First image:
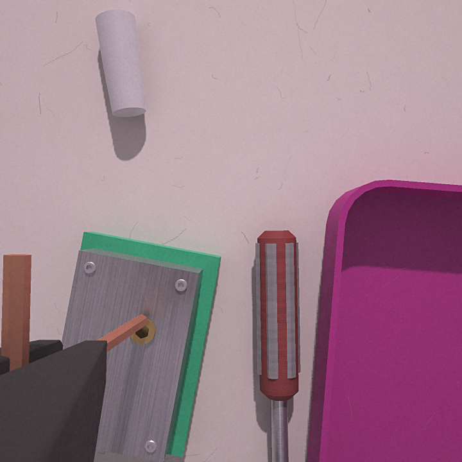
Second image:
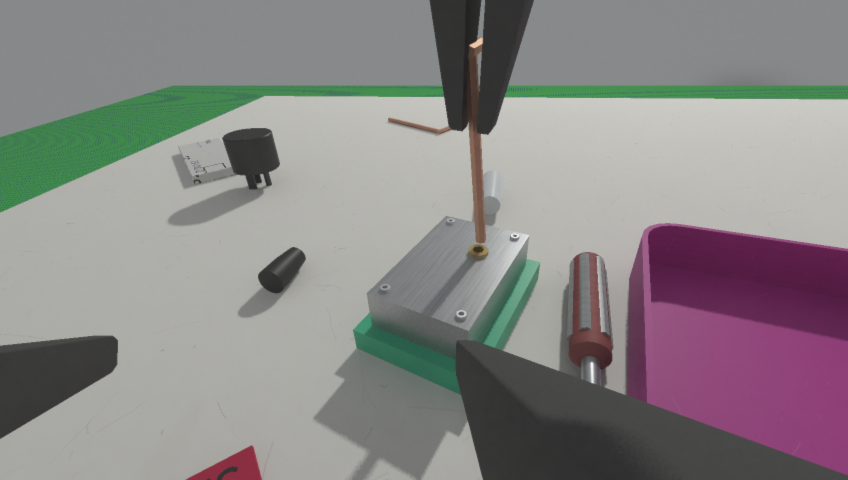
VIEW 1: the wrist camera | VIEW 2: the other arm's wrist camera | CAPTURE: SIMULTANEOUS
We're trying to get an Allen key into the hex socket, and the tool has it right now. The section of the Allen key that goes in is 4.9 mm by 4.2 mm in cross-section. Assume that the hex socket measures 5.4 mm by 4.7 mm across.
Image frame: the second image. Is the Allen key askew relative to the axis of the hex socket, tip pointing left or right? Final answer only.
right
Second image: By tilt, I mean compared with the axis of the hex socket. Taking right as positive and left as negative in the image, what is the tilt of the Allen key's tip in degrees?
5°
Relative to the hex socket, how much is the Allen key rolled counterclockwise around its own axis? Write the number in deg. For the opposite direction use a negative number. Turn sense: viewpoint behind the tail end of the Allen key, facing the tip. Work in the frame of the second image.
9
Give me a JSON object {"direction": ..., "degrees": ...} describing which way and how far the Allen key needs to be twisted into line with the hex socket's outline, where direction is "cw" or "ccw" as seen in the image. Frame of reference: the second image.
{"direction": "cw", "degrees": 9}
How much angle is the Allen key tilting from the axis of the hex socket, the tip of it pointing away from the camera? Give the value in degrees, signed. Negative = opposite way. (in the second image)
-1
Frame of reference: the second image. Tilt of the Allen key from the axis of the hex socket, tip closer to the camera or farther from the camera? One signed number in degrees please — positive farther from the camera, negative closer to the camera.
-1
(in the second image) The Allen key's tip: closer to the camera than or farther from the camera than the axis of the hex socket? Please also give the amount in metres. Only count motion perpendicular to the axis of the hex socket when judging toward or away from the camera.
0.004 m farther
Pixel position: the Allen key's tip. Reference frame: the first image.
(141, 320)
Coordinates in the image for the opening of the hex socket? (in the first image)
(142, 331)
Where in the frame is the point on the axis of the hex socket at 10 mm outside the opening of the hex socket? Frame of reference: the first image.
(135, 337)
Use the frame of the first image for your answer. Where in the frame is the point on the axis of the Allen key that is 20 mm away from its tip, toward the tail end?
(122, 332)
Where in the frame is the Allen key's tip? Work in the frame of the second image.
(480, 241)
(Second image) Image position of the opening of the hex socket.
(478, 249)
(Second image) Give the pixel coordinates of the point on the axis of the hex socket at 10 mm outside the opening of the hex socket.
(478, 231)
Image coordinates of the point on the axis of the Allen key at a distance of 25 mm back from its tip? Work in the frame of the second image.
(478, 192)
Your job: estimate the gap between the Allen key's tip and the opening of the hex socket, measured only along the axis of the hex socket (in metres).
0.002
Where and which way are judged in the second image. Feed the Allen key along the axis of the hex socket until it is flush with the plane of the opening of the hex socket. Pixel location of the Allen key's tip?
(480, 244)
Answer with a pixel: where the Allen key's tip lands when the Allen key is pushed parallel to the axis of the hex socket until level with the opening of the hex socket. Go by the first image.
(142, 319)
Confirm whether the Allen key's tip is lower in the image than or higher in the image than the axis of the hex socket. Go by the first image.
higher
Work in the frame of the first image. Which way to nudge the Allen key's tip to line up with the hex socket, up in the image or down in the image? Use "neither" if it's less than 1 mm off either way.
down
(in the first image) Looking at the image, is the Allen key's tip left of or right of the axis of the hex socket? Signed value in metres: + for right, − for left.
0.000
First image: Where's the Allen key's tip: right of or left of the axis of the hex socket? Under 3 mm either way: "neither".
neither
